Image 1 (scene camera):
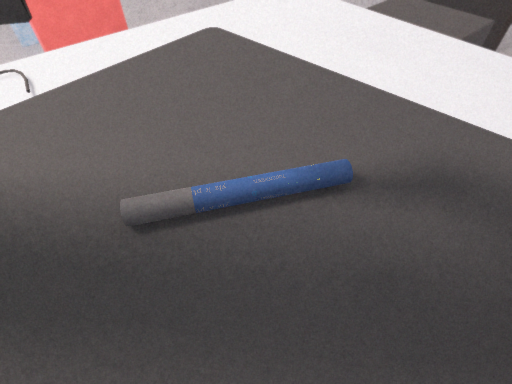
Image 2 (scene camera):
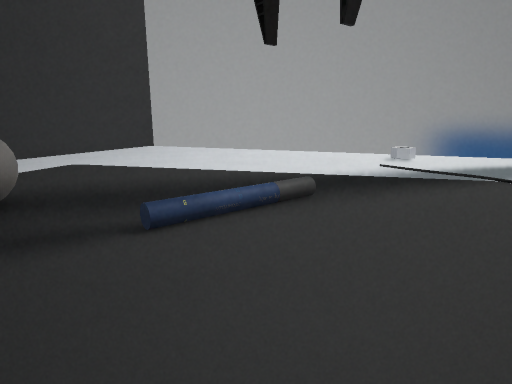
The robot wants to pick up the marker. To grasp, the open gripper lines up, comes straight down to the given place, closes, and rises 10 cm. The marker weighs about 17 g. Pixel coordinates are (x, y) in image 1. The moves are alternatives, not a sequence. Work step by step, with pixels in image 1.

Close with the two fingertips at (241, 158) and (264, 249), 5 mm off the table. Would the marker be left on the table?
Way in: clear.
The fingers overlap it by 11 mm from their tips.
Width at the pads: 15 mm
Once gripped, the pads press on it head-on.
Weight: about 17 g
Center of mass: (241, 190), 5 mm horizontally from the middle of where it's gripped
The pads can hold that.
Answer: No

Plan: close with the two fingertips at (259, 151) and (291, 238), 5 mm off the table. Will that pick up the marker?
Way in: clear.
The fingers overlap it by 11 mm from their tips.
Width at the pads: 15 mm
Once gripped, the pads press on it head-on.
Weight: about 17 g
Center of mass: (241, 190), 20 mm horizontally from the middle of where it's gripped
The pads can hold that.
Answer: Yes.

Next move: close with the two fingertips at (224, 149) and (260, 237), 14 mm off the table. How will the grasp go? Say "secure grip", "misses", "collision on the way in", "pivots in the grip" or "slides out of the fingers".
Way in: clear.
The fingers overlap it by 3 mm from their tips.
They meet a corner or a slope.
That's too steep for friction to hold.
Answer: slides out of the fingers

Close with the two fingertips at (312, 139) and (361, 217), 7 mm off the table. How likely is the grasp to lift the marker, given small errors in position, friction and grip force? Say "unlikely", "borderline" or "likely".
Way in: clear.
The fingers overlap it by 10 mm from their tips.
Width at the pads: 15 mm
Once gripped, the pads press on it head-on.
Weight: about 17 g
Center of mass: (241, 190), 62 mm horizontally from the middle of where it's gripped
The pads can hold that.
Answer: likely

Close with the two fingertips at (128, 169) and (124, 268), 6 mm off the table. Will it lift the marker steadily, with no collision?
Way in: clear.
The fingers overlap it by 10 mm from their tips.
Width at the pads: 16 mm
Once gripped, the pads press on it head-on.
Weight: about 17 g
Center of mass: (241, 190), 68 mm horizontally from the middle of where it's gripped
The pads can hold that.
Answer: Yes

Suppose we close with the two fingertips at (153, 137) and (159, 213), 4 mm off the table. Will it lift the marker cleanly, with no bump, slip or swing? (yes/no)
Way in: a finger hits the marker at (165, 199).
Answer: no
